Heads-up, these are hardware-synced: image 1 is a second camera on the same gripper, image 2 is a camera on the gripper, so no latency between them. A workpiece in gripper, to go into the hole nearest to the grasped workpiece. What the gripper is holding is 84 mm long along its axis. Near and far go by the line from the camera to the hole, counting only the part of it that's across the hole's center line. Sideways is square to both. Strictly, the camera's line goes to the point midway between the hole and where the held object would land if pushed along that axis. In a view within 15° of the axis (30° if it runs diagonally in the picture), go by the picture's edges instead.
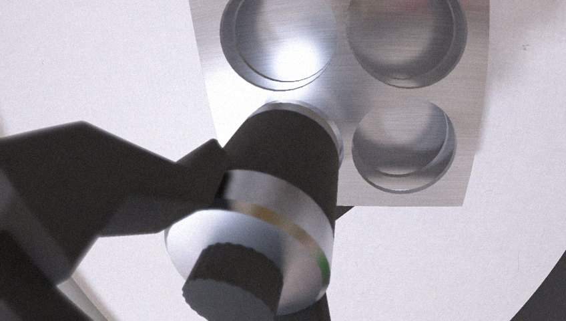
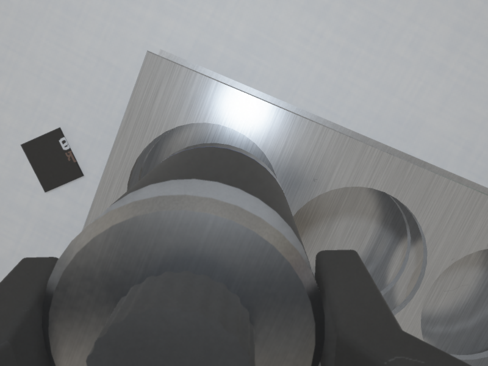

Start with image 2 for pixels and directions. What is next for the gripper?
Swing the workpiece's back end 2 degrees toward the top of the picture, pivoting on its leading end. Move the workpiece 4.4 mm to the left and 3.1 mm toward the top of the picture. Then slide it straight in.
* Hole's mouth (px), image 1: x=290, y=149
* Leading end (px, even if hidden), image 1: x=287, y=150
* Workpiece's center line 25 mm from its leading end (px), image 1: x=275, y=180
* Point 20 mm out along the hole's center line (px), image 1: x=281, y=170
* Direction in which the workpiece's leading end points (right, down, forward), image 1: [0.18, -0.51, 0.84]
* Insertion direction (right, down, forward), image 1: [0.22, -0.52, 0.83]
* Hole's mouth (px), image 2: x=203, y=199
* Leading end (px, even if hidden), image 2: x=213, y=216
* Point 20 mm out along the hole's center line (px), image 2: x=196, y=213
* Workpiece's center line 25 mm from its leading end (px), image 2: x=206, y=242
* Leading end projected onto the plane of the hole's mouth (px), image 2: x=215, y=208
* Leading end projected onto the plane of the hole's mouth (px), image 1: x=291, y=140
